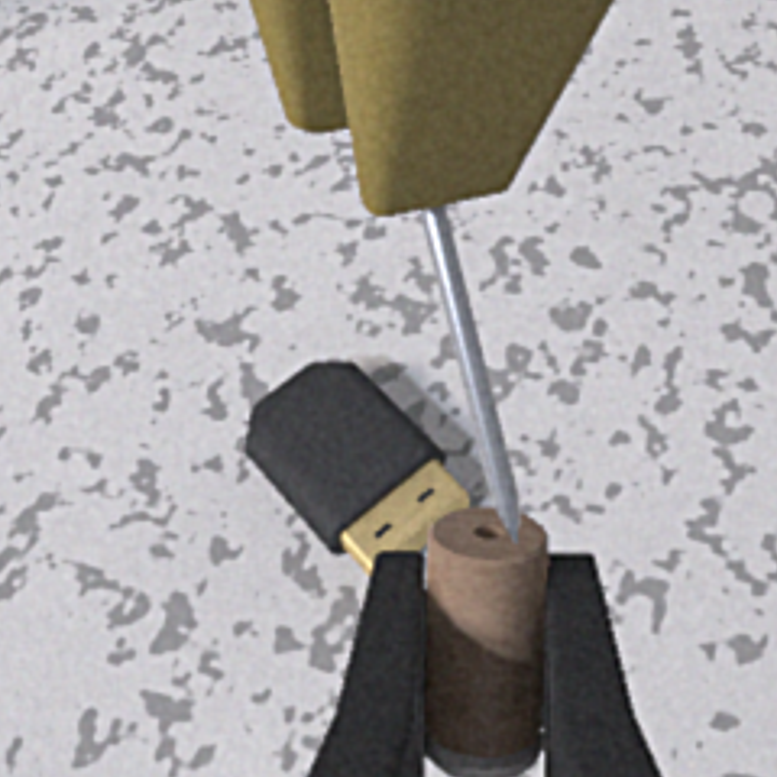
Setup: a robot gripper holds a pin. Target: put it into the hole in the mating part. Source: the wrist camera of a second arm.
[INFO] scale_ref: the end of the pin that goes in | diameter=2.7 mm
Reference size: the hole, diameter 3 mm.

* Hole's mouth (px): [488, 532]
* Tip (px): [516, 542]
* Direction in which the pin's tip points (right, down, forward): [0.25, 0.95, -0.19]
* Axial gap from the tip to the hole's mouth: 0.21 cm
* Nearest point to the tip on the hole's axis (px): [489, 512]
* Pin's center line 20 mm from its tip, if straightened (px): [522, 339]
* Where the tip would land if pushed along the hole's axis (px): [515, 563]
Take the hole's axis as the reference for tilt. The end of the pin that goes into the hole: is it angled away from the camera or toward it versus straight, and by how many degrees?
Toward the camera, 18°
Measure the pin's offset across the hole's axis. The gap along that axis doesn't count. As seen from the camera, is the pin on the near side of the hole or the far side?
near
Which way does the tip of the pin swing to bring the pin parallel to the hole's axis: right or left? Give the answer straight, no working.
Left
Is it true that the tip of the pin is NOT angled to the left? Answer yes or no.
yes
